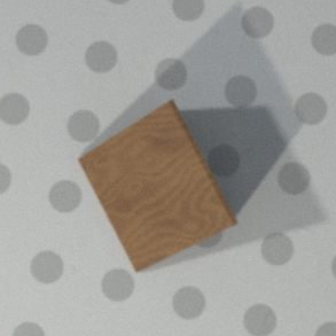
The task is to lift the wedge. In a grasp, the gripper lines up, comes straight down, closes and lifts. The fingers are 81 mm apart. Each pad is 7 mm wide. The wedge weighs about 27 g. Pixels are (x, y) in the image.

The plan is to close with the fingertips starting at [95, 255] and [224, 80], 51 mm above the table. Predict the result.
The fingers miss it, and close on air.
